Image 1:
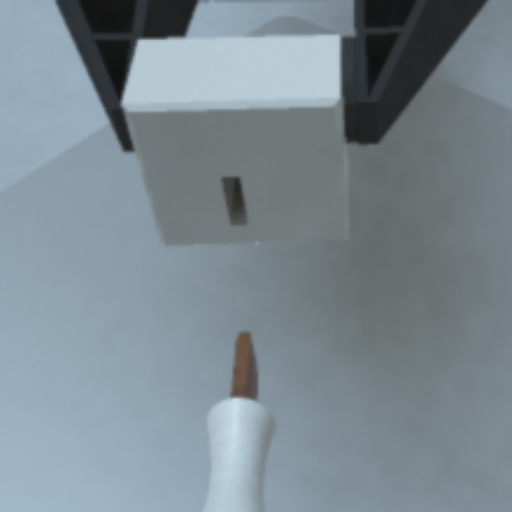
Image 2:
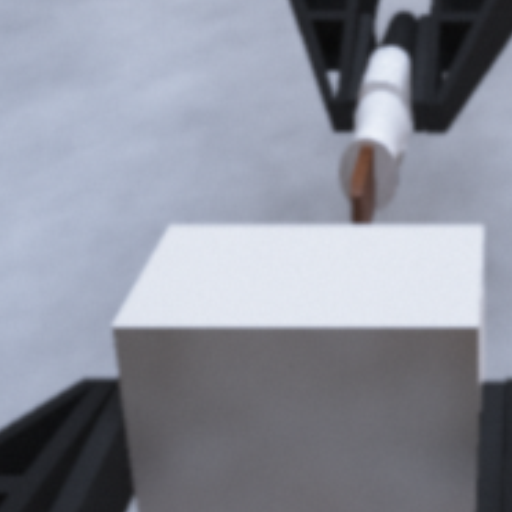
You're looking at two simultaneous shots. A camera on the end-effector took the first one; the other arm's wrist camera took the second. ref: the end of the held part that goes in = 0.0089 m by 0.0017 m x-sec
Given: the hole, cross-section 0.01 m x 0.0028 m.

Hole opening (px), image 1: (235, 201)
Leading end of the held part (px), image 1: (248, 348)
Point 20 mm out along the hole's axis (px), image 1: (224, 301)
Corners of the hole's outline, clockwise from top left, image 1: (220, 176), (240, 176), (249, 225), (230, 226)
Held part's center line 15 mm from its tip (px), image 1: (240, 449)
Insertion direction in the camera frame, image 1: [-0.07, -0.73, 0.68]
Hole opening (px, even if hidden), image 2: (356, 378)
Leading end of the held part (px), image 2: (356, 220)
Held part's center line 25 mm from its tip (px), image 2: (379, 133)
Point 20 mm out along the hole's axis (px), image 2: (380, 267)
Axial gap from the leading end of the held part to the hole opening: 29.2 mm
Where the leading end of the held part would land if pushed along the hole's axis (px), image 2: (316, 370)
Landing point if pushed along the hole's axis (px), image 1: (261, 196)

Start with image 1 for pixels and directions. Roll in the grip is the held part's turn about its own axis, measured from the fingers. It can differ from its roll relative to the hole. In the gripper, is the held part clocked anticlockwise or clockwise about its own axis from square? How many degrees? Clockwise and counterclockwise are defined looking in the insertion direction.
0°

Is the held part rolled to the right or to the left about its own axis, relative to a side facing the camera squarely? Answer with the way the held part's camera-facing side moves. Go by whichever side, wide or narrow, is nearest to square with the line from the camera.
Left

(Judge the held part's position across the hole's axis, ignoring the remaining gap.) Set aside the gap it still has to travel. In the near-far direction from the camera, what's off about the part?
It's too near the camera.

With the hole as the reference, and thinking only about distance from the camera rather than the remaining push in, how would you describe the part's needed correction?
Further from the camera

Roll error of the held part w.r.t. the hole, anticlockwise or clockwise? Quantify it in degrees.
0°
